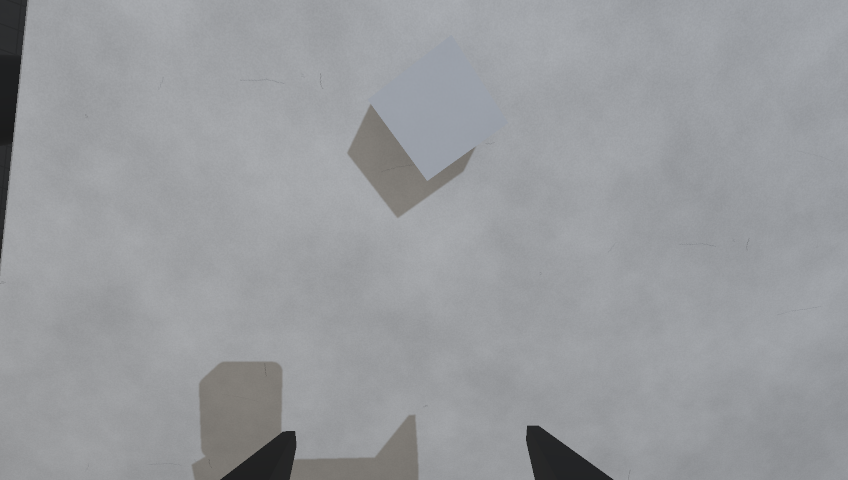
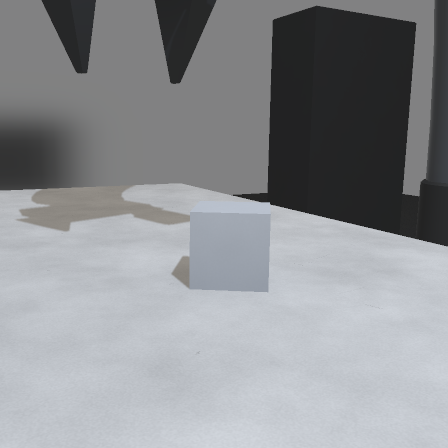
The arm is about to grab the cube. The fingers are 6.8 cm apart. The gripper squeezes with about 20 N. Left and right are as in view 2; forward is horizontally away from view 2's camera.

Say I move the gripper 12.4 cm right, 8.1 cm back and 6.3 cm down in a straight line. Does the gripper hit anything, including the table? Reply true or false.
false
